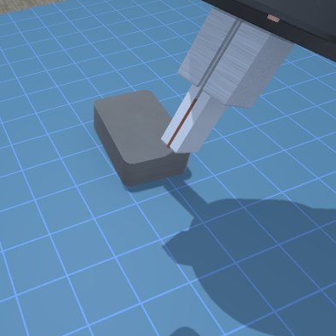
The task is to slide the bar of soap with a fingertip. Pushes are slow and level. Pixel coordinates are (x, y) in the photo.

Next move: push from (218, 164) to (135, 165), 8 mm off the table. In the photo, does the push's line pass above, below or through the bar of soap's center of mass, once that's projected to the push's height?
Below it

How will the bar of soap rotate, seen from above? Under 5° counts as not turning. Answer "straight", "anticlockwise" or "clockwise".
clockwise
